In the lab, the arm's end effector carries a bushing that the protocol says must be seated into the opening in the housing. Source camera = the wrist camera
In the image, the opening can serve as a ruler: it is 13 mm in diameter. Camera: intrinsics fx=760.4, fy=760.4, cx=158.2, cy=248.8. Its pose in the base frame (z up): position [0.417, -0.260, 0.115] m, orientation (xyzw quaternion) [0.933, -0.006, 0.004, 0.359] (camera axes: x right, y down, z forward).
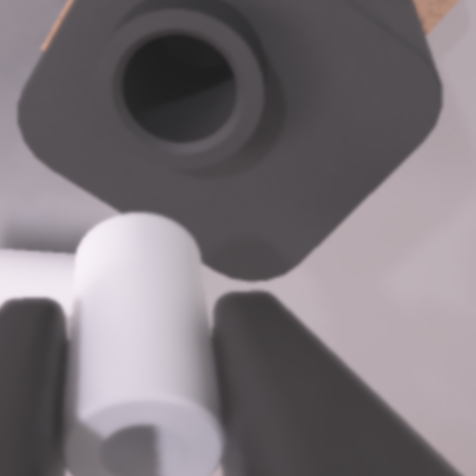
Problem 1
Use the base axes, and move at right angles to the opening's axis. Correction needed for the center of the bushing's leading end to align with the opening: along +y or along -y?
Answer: +y
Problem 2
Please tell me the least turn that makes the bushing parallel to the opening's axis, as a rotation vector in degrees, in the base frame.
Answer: [0, -11, 1]
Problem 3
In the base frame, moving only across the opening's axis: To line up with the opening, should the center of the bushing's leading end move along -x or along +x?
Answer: +x
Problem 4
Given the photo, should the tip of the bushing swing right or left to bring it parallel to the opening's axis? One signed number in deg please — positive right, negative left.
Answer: 11
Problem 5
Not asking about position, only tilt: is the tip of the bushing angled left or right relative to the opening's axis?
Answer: left
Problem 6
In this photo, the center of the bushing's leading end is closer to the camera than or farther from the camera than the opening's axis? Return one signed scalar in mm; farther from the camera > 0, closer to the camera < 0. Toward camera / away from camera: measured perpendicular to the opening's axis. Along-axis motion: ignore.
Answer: 11.1
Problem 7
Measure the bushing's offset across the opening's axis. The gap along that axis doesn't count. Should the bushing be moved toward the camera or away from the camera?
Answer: toward the camera
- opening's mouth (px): (177, 94)
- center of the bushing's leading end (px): (138, 265)
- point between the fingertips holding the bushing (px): (140, 342)
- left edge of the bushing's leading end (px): (76, 253)
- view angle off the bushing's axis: 37°
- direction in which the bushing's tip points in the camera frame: [-0.04, -0.59, 0.81]
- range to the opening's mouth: 8.5 cm
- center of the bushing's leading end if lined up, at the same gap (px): (152, 171)
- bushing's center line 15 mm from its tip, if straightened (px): (106, 370)
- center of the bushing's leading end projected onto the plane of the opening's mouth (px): (164, 180)
